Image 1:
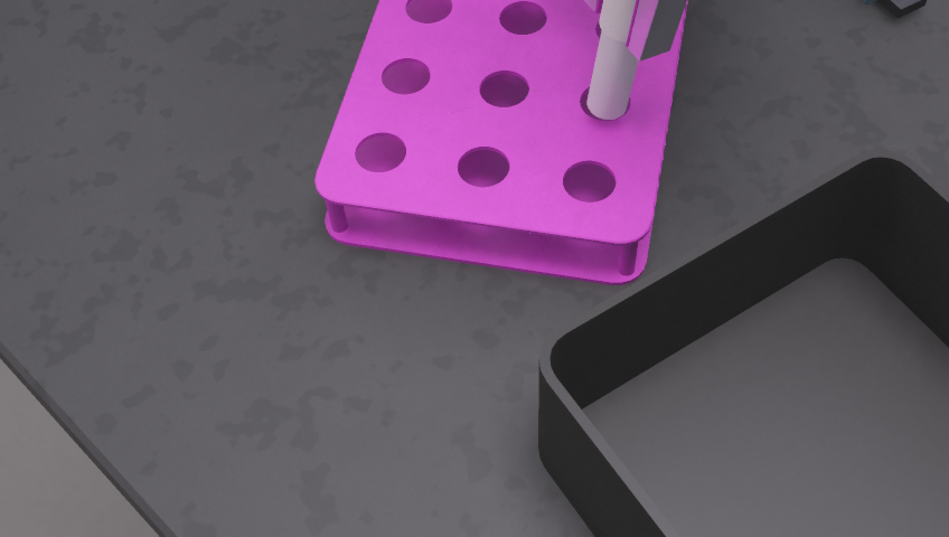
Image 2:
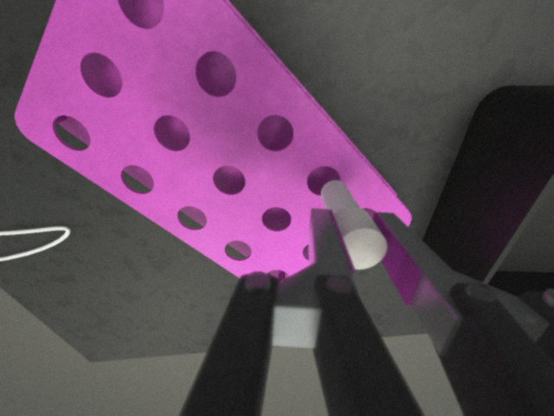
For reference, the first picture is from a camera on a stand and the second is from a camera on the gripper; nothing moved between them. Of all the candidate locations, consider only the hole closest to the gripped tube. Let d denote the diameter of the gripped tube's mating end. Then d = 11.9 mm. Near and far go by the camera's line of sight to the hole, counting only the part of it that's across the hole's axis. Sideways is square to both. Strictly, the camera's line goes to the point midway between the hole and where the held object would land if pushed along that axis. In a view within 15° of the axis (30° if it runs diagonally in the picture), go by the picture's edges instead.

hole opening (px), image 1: [605, 101]
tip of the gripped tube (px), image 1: [606, 107]
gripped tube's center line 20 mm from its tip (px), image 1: [617, 56]
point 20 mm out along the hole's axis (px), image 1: [608, 54]
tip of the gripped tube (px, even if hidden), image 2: [333, 191]
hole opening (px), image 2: [323, 181]
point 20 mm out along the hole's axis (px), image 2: [329, 204]
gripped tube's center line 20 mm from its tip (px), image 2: [343, 210]
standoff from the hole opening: 4 mm
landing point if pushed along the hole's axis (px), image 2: [332, 187]
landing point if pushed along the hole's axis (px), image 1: [605, 115]
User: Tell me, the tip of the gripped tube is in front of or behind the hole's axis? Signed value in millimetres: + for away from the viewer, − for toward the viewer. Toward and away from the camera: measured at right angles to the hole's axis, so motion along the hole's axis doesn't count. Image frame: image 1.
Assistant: -6
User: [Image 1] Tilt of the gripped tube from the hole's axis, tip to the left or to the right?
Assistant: left
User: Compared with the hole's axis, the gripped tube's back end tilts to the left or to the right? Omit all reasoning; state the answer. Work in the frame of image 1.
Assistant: right
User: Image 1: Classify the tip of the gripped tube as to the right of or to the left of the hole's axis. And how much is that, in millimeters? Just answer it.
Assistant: 0 mm
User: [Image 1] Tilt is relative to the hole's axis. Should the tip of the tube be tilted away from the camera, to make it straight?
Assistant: Yes
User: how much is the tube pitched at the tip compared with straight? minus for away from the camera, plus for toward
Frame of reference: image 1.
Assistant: +4°
